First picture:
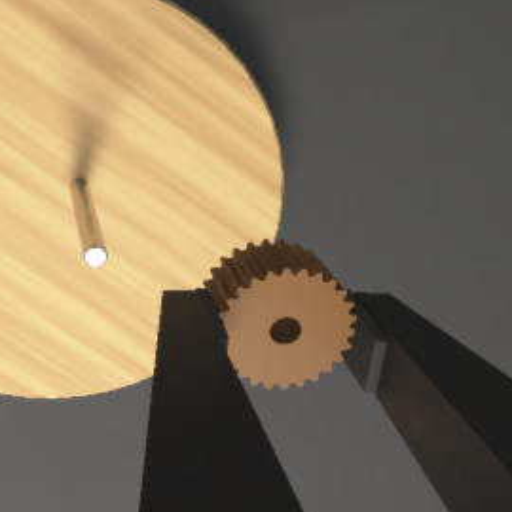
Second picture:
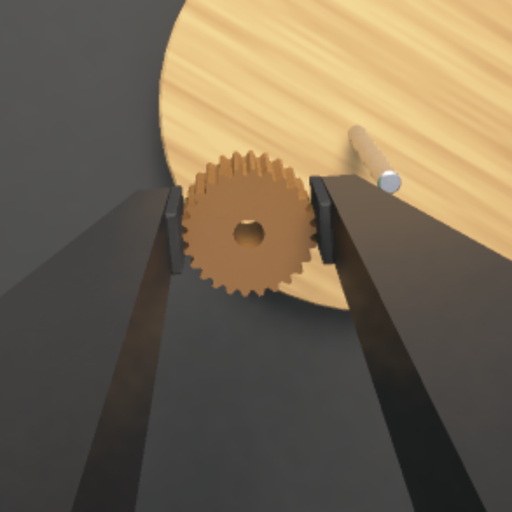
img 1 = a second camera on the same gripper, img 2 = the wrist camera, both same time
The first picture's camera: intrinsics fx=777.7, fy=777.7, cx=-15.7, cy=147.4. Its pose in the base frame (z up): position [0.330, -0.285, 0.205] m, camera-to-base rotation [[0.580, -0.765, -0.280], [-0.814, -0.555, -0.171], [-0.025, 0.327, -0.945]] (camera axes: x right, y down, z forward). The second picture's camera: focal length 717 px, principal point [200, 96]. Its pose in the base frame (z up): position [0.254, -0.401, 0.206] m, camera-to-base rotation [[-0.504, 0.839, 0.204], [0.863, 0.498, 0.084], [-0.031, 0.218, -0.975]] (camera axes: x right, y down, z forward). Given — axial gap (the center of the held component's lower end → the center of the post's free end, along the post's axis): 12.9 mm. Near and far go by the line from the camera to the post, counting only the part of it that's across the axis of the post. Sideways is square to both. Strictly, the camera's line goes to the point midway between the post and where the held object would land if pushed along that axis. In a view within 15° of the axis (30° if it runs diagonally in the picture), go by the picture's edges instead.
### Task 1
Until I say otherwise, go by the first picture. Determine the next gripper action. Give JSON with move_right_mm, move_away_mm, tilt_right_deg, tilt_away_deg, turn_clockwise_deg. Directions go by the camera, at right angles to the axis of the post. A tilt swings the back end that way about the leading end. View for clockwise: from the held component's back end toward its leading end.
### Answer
{"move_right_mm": -27.2, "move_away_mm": -14.3, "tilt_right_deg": 0, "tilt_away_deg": 0, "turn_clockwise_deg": 0}
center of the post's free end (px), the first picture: [95, 257]
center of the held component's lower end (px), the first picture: [264, 297]
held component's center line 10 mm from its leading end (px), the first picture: [282, 325]
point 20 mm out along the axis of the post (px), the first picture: [108, 307]
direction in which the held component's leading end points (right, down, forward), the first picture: [0.02, -0.33, 0.94]
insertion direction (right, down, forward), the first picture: [0.02, -0.33, 0.94]
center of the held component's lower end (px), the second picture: [246, 210]
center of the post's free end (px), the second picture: [389, 183]
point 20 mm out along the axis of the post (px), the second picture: [414, 219]
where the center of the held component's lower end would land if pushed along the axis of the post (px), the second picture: [245, 187]
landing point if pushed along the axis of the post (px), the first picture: [245, 265]
